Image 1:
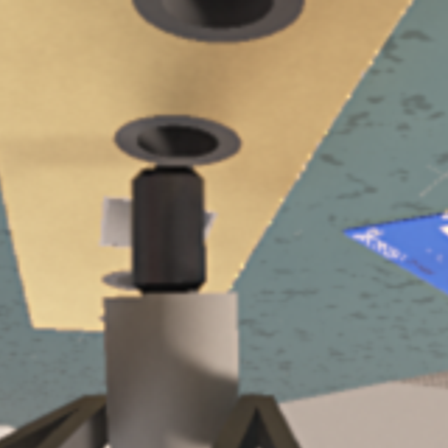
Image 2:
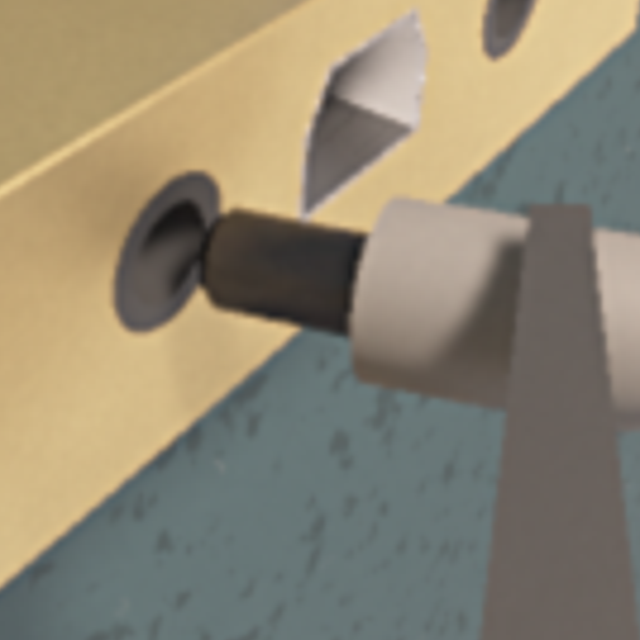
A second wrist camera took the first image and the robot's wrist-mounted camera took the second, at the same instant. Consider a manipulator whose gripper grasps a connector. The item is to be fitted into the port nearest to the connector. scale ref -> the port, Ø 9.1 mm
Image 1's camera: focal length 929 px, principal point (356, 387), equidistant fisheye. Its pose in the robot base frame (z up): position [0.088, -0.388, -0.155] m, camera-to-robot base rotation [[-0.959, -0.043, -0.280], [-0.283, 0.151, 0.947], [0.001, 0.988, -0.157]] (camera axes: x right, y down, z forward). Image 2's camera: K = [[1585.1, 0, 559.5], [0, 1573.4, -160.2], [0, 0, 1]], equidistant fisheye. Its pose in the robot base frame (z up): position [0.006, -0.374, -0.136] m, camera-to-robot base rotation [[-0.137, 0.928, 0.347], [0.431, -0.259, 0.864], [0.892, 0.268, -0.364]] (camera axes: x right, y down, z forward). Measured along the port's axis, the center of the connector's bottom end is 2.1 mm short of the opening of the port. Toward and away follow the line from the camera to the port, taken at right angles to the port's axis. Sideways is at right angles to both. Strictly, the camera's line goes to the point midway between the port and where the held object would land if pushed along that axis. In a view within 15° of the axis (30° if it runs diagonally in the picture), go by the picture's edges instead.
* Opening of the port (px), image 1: (177, 142)
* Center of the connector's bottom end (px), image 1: (167, 169)
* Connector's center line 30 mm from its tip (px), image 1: (174, 439)
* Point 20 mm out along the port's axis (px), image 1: (168, 320)
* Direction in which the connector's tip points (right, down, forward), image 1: [-0.02, -1.00, -0.09]
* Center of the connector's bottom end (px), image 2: (212, 255)
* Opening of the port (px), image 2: (169, 253)
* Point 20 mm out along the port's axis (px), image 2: (389, 355)
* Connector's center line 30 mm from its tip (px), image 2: (588, 327)
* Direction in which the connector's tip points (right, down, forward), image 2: [-0.98, -0.12, 0.19]
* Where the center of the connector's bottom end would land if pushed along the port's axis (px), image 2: (190, 244)
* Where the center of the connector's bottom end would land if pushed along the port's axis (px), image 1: (168, 151)
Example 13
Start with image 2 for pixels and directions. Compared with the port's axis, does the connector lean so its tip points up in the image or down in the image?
Down
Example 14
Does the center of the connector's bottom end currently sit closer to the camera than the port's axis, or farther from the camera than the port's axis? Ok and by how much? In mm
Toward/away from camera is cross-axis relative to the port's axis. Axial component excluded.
Farther, 3 mm
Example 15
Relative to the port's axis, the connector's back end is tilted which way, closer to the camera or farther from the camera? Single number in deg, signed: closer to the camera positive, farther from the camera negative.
-6
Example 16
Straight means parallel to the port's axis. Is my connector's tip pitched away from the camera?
No.
